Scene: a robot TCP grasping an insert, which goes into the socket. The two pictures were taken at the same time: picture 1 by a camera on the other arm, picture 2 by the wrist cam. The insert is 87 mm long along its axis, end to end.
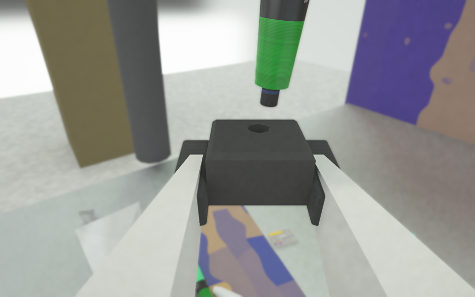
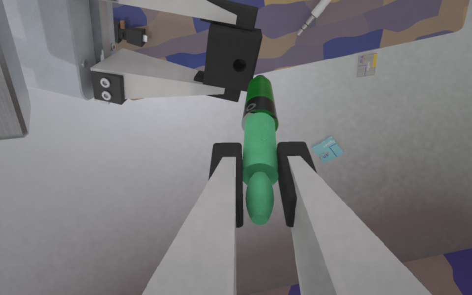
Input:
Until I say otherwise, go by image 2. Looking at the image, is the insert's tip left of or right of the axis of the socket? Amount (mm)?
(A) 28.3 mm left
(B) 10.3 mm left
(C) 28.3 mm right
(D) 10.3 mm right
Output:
D

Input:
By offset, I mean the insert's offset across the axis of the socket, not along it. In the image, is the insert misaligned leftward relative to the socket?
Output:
No

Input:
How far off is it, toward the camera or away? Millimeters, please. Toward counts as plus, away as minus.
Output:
-7.1 mm

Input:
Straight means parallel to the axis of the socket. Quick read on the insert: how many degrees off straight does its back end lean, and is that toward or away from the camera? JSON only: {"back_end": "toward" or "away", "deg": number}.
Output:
{"back_end": "away", "deg": 4.3}

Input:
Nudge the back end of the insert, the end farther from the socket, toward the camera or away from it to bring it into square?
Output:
Toward the camera

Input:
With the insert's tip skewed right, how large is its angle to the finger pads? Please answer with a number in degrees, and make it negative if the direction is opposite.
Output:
3.7
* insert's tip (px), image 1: [268, 104]
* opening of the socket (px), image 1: [258, 127]
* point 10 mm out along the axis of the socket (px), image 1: [260, 98]
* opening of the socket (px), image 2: [239, 65]
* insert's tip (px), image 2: [260, 80]
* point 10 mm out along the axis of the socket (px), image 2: [239, 73]
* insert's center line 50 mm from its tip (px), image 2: [259, 139]
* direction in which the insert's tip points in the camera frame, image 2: [0.07, -0.64, 0.76]
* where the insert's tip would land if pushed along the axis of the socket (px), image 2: [259, 77]
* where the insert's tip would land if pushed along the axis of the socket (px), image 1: [267, 114]

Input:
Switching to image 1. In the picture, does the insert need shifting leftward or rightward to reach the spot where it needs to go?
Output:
It needs shifting leftward.

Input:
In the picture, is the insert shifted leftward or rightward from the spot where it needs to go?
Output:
It's shifted rightward.
